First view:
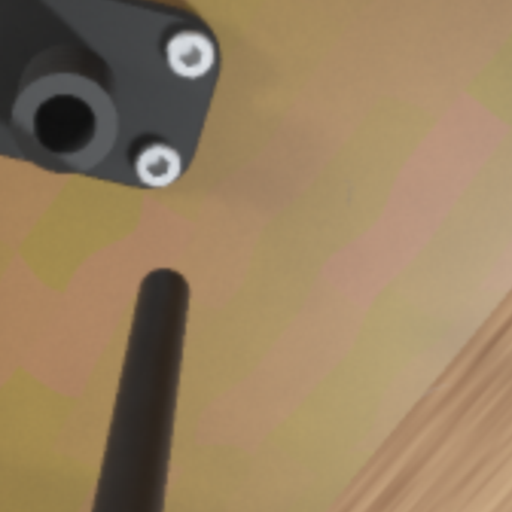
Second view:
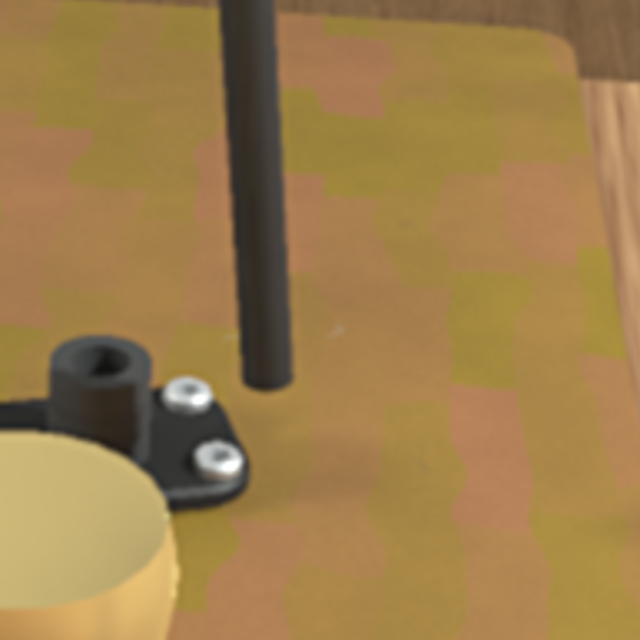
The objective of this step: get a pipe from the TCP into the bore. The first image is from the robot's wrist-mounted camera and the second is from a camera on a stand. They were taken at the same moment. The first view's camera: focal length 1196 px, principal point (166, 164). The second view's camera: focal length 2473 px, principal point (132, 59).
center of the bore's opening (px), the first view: (64, 124)
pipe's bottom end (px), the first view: (164, 291)
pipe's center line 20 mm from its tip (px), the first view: (152, 362)
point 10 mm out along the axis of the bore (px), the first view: (61, 149)
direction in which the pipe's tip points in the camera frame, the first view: [0.07, -0.35, 0.93]
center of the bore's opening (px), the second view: (100, 361)
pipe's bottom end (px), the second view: (267, 377)
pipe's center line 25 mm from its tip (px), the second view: (258, 222)
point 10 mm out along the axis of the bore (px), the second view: (102, 300)
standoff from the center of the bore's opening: 6 mm
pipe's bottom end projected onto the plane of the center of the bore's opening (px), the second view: (265, 417)
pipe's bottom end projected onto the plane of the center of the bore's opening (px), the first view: (162, 271)
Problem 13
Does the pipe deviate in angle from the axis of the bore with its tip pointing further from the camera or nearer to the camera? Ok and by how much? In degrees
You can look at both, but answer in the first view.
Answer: 0.2° further
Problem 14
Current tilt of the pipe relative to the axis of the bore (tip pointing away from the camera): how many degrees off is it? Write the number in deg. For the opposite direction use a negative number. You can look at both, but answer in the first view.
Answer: 0.2
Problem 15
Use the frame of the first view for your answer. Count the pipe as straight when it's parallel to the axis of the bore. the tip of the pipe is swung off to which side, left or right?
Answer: right
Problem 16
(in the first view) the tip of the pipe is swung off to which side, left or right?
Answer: right
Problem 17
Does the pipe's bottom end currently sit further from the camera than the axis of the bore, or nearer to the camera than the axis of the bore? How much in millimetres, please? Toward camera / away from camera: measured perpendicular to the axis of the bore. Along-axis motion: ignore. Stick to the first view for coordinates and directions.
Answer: 23 mm further
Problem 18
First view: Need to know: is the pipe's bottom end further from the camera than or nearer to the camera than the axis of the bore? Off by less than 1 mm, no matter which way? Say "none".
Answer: further
